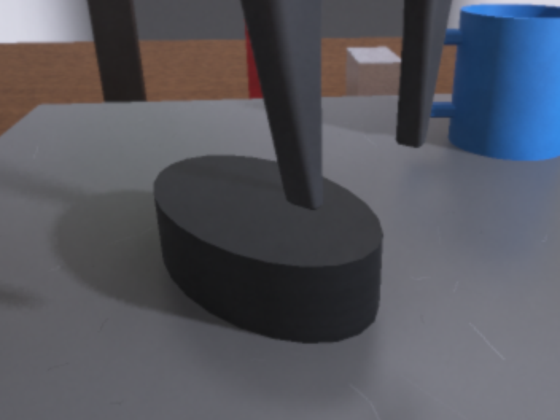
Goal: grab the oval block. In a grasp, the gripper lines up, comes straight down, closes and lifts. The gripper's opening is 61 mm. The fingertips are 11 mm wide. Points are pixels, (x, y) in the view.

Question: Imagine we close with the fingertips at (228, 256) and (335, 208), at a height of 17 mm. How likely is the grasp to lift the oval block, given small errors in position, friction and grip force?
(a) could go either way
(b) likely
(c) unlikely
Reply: c
